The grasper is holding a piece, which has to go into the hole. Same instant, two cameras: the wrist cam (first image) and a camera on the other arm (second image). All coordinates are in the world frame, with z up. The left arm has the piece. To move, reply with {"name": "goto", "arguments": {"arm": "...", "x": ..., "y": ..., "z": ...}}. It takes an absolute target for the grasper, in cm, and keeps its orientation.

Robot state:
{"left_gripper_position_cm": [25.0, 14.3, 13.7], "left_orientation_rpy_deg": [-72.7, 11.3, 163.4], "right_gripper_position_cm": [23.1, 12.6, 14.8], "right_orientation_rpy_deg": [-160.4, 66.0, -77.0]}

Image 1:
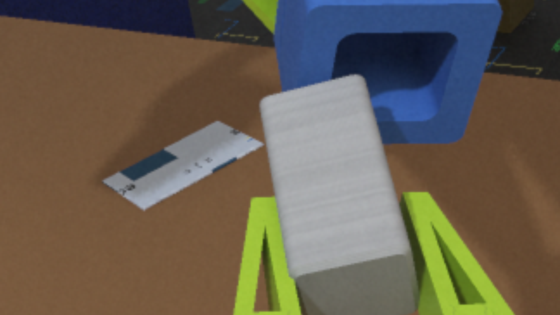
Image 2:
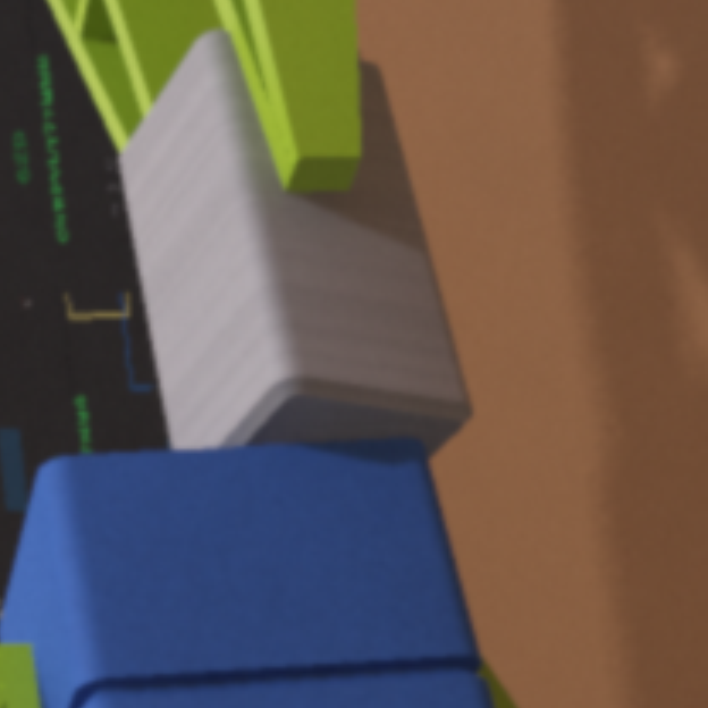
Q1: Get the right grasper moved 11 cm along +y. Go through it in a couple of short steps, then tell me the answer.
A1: Now at [23.1, 12.6, 14.8]
Move by [0.0, 11.0, 0.0]
x: 23.1 + 0.0 = 23.1
y: 12.6 + 11.0 = 23.6
z: 14.8 + 0.0 = 14.8
Answer: {"name": "goto", "arguments": {"arm": "right", "x": 23.1, "y": 23.6, "z": 14.8}}
